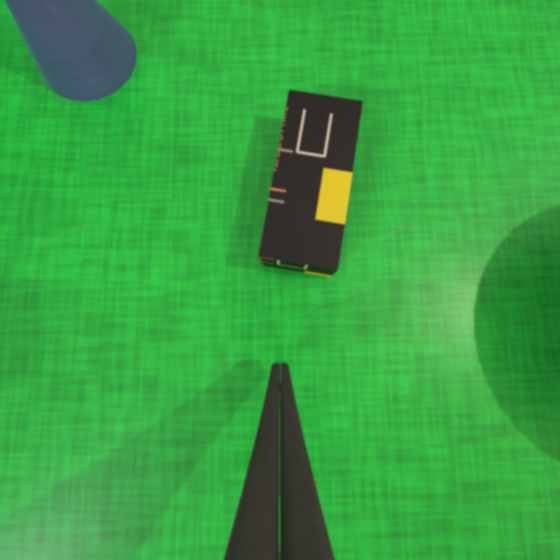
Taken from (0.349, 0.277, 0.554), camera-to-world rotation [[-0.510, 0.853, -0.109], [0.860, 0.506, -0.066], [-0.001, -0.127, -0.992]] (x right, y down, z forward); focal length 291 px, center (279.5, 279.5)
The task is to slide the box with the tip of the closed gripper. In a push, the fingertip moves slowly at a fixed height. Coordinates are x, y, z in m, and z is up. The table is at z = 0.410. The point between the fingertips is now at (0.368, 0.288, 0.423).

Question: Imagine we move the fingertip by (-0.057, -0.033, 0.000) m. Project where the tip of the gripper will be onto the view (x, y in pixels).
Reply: (282, 222)

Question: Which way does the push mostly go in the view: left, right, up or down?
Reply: up

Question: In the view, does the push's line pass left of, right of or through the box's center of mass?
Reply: Left of it

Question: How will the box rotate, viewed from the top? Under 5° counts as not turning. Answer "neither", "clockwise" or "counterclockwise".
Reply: clockwise
